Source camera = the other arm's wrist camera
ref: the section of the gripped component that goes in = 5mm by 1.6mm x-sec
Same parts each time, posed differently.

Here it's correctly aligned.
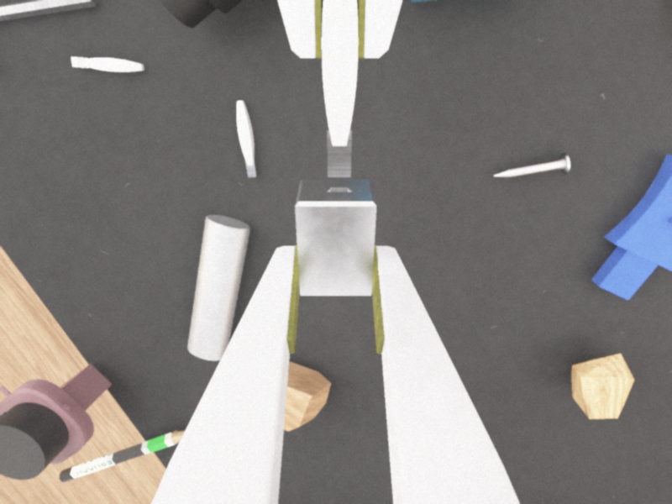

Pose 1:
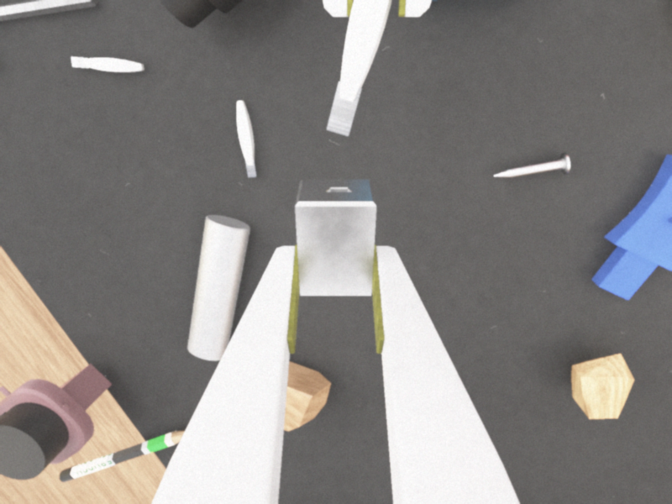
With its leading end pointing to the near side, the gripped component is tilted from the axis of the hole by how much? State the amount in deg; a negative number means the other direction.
10
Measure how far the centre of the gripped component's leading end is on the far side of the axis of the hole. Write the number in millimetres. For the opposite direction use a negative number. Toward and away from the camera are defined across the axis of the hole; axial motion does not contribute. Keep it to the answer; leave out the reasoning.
5.2
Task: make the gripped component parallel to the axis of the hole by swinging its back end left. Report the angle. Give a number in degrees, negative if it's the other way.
15

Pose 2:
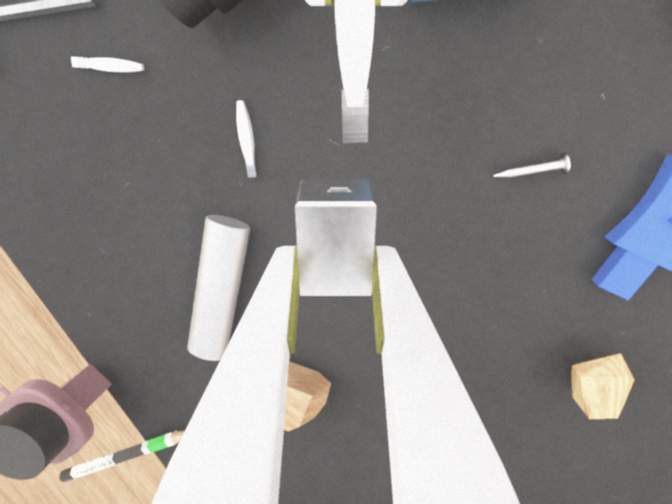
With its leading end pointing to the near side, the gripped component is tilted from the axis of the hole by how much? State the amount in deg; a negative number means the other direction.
0
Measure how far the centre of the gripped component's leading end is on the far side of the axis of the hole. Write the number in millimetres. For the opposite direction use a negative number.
-2.8
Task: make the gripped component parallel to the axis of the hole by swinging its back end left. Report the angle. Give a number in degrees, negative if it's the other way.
-2

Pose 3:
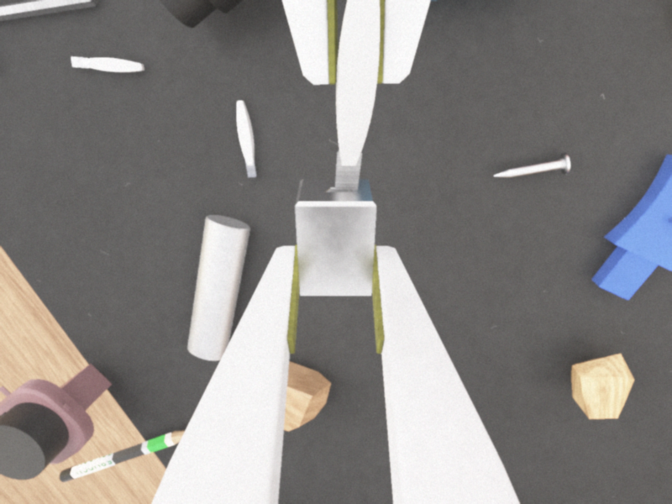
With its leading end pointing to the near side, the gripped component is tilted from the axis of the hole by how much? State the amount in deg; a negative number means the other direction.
-19
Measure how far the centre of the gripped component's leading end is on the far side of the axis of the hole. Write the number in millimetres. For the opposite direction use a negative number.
0.1
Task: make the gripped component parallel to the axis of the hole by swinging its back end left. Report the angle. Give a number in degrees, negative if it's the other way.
3

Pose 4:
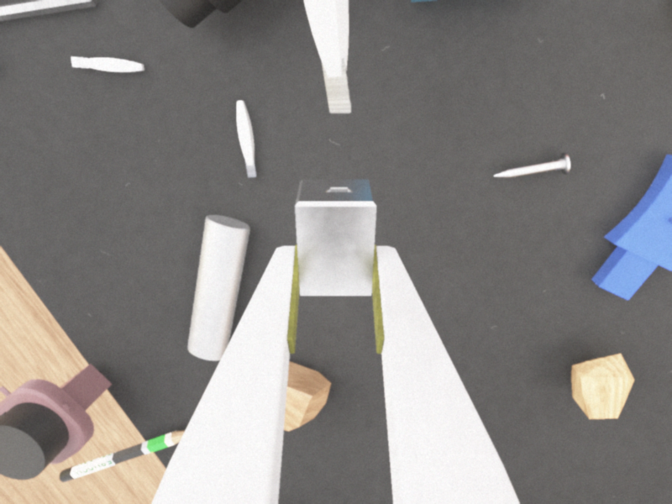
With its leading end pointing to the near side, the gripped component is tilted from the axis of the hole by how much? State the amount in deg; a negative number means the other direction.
-2
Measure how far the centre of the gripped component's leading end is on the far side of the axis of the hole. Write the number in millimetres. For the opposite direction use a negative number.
2.1
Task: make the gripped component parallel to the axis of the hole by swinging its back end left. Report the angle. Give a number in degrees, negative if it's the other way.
-9
